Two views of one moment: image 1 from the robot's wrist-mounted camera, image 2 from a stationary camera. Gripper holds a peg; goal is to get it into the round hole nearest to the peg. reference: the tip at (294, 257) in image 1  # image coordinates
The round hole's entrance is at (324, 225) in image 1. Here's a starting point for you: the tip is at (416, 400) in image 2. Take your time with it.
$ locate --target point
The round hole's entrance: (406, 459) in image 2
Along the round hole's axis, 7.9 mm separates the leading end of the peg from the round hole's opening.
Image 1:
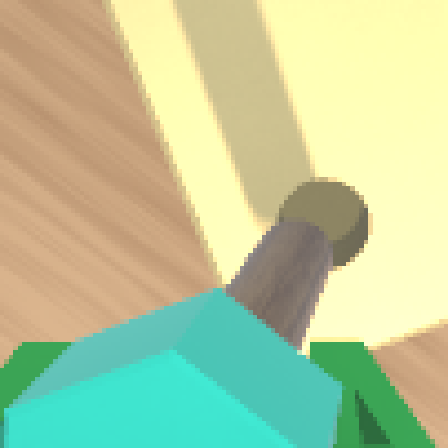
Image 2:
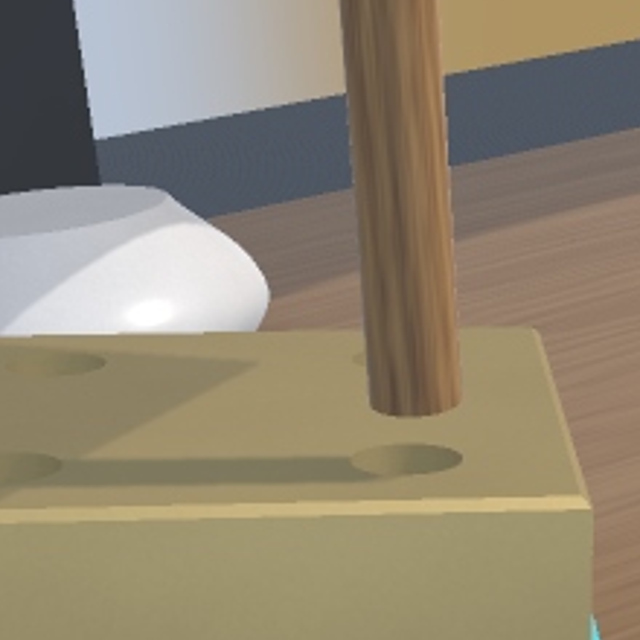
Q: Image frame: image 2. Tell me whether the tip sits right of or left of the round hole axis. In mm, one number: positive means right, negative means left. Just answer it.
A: 1.2
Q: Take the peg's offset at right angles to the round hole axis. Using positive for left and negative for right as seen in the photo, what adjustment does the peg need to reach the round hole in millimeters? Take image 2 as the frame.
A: +1.2 mm
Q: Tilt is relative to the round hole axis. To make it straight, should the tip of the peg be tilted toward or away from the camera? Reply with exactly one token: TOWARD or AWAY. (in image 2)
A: TOWARD
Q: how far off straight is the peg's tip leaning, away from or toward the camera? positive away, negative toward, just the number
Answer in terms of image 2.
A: +6°
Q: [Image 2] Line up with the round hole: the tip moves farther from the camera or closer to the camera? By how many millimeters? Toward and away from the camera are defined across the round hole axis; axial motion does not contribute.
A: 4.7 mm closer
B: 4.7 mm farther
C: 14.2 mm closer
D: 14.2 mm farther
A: B
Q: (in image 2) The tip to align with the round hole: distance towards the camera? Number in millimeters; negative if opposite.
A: -4.7
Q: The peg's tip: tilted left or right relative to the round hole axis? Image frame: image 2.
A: Right
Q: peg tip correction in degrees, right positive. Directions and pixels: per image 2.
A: -3
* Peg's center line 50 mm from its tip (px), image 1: (235, 368)
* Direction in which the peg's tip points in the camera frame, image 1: [0.16, -0.27, 0.95]
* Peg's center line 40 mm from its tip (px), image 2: (391, 32)
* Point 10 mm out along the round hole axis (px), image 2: (404, 371)
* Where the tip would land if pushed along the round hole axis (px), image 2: (417, 470)
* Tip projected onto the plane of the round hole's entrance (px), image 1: (294, 244)
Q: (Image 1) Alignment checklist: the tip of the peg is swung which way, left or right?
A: right
